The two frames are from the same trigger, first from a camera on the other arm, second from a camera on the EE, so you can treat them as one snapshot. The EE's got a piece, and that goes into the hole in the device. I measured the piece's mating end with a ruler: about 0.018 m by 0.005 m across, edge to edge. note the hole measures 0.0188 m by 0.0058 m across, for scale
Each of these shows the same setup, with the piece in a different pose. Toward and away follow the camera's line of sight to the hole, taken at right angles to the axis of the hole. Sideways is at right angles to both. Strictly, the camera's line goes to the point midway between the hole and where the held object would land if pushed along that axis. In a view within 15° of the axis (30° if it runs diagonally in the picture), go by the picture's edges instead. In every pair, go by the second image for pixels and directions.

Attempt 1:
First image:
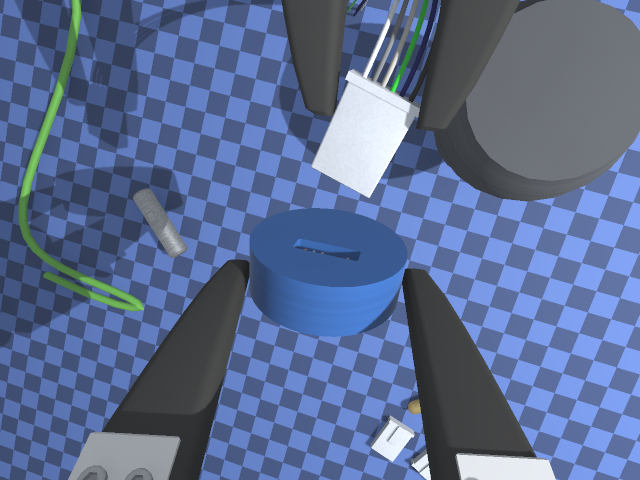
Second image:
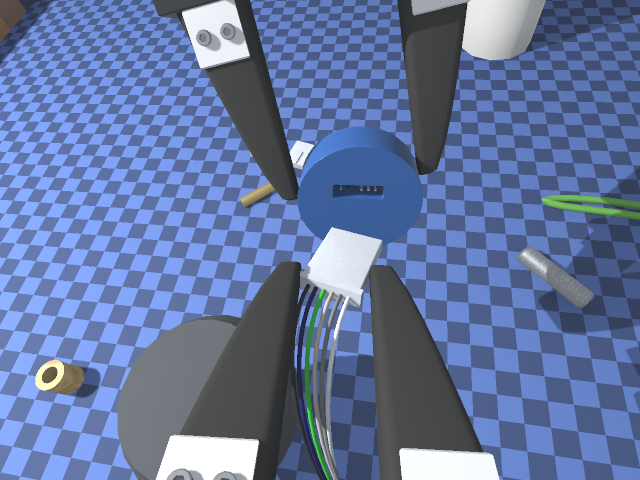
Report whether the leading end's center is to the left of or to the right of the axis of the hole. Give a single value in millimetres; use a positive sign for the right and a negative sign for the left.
-1
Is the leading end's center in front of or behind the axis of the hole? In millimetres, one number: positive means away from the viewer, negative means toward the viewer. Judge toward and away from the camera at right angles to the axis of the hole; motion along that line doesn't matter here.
6
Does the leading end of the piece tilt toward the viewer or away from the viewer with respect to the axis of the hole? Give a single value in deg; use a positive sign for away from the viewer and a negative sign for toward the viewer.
3
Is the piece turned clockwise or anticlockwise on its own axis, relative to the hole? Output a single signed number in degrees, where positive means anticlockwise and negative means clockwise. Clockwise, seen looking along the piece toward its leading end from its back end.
0
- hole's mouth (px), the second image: (358, 192)
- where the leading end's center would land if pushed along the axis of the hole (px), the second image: (355, 206)

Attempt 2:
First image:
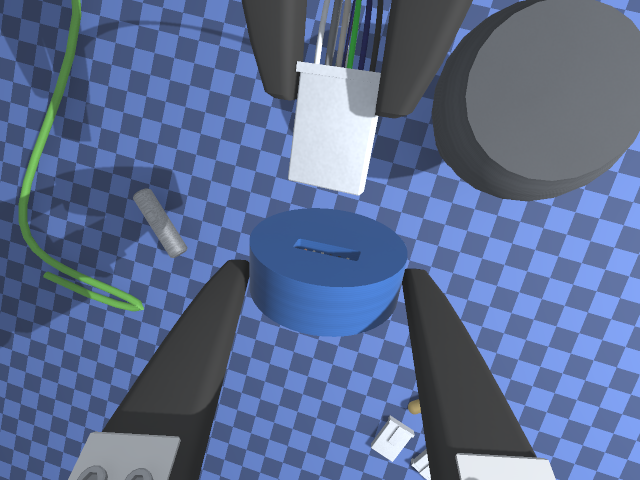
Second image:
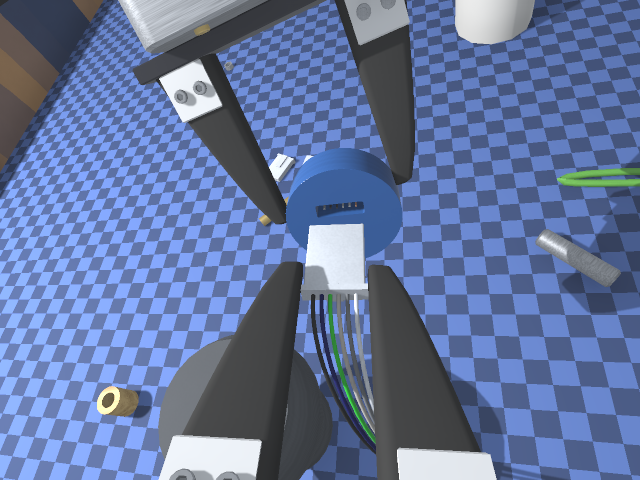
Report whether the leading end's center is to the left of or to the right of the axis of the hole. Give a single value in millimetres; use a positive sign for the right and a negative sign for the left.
-1
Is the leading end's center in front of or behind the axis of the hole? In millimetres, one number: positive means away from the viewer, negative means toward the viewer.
-8
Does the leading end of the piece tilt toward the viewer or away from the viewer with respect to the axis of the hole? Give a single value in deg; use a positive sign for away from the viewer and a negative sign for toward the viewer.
-8
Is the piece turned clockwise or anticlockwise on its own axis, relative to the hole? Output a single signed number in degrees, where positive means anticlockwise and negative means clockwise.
-4
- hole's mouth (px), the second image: (339, 209)
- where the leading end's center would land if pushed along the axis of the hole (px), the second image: (338, 192)

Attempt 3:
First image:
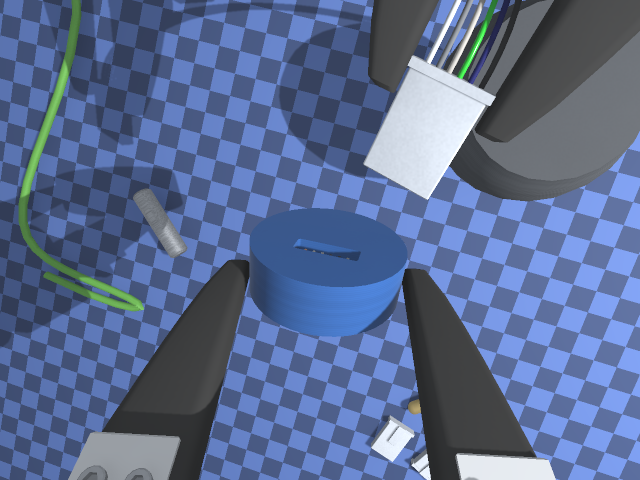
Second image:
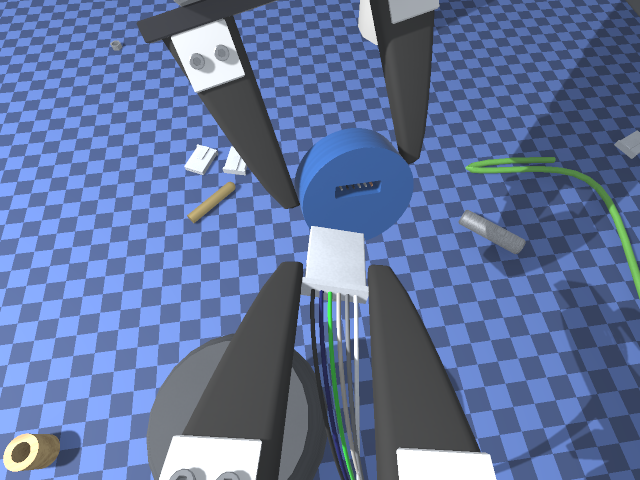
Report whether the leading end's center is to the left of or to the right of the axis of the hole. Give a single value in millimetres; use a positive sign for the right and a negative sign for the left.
-14
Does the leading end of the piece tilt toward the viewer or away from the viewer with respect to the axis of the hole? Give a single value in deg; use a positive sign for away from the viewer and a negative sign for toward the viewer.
7
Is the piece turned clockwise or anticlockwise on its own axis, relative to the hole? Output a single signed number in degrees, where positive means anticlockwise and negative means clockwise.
-9
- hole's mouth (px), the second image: (358, 189)
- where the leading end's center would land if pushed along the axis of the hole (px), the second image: (319, 195)

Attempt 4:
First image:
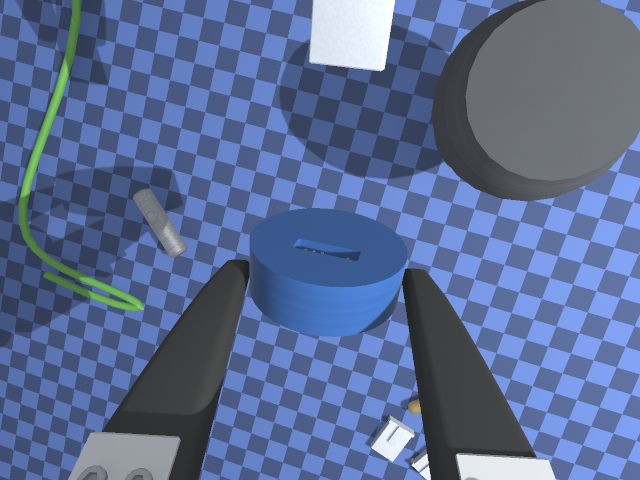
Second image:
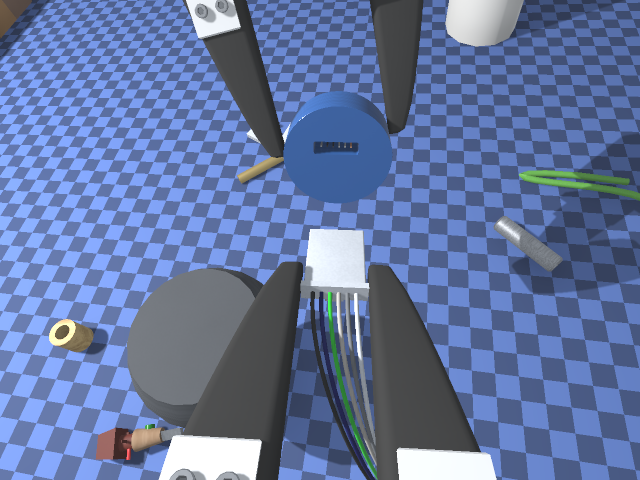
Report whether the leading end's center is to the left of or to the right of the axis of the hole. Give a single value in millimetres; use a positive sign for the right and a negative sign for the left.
2
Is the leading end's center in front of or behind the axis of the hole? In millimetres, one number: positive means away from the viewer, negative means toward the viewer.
7
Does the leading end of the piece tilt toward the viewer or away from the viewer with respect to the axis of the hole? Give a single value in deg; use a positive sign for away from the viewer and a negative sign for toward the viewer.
0
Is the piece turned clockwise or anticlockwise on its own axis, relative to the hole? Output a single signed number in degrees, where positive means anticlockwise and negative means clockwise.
0
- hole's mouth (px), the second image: (336, 148)
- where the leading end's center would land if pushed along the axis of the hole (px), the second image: (339, 164)

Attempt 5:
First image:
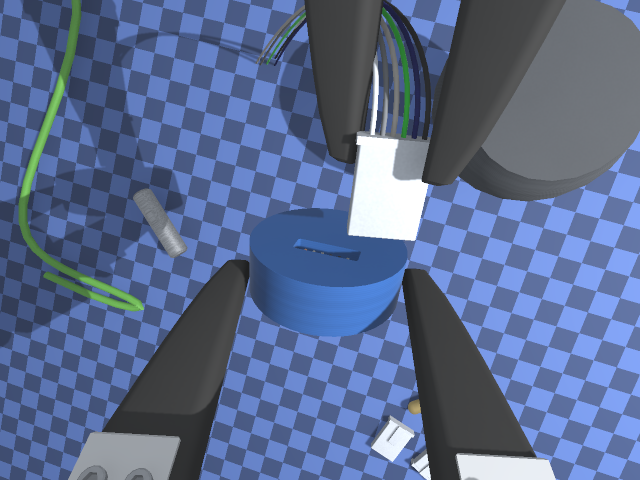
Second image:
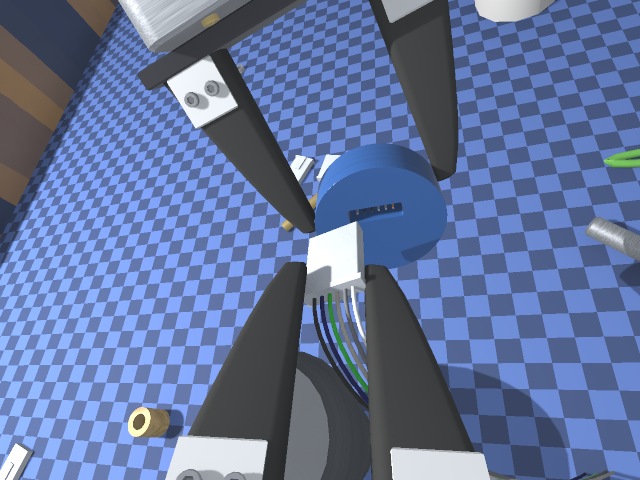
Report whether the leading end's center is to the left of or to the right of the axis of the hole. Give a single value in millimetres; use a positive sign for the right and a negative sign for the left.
-14
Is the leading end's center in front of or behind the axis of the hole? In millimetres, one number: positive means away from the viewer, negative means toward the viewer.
3
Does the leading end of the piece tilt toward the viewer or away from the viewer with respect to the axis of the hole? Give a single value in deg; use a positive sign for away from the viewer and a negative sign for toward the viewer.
0
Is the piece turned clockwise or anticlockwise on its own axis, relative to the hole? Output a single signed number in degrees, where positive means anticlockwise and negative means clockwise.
14
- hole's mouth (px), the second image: (375, 213)
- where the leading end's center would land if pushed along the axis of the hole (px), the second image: (336, 220)

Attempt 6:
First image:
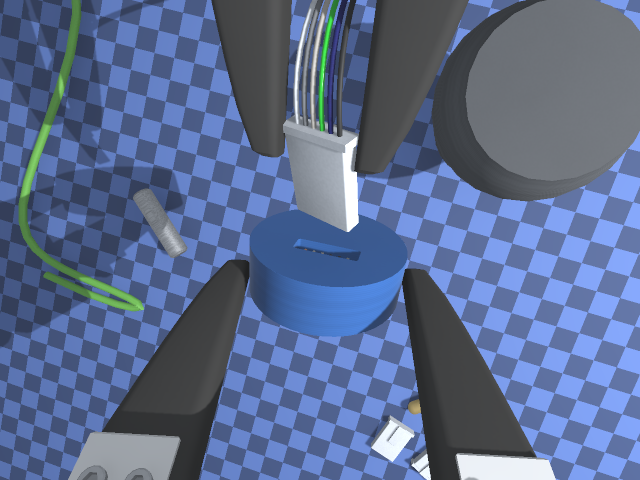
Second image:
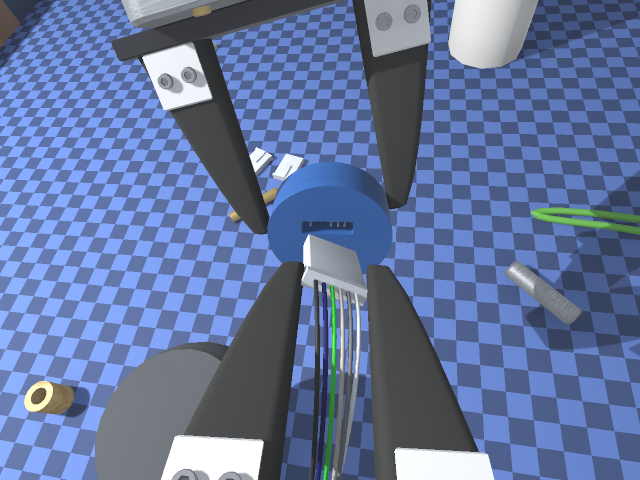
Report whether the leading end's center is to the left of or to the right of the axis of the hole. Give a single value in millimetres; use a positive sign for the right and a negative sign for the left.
1
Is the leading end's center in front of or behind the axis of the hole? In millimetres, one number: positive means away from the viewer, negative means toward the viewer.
1
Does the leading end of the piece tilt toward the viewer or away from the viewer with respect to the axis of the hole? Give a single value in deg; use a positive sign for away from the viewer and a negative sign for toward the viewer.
17
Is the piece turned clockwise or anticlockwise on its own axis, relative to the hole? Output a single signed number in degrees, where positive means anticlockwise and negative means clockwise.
-24
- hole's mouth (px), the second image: (327, 228)
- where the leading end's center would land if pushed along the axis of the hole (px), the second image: (330, 230)
